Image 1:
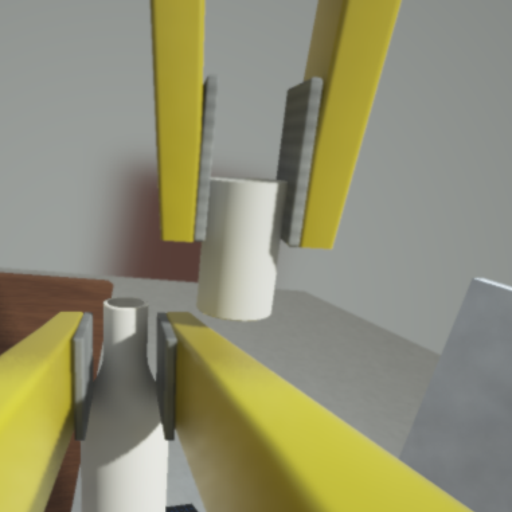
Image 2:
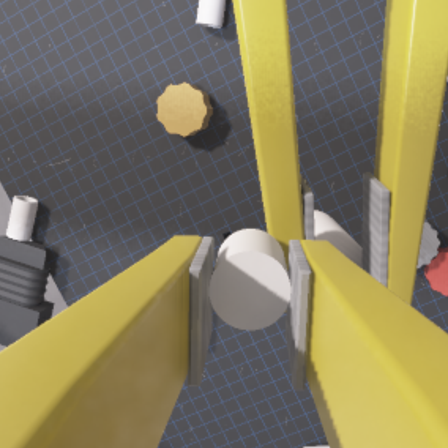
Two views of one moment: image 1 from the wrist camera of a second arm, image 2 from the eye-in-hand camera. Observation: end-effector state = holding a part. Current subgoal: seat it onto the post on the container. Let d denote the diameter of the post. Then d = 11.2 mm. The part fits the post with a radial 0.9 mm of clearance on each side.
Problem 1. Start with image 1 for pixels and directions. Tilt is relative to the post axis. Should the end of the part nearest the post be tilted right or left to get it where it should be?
right

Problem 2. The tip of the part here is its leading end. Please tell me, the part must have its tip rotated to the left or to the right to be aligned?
To the right.

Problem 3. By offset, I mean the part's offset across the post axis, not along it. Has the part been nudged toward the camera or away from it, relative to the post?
Toward it

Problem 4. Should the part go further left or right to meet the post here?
left
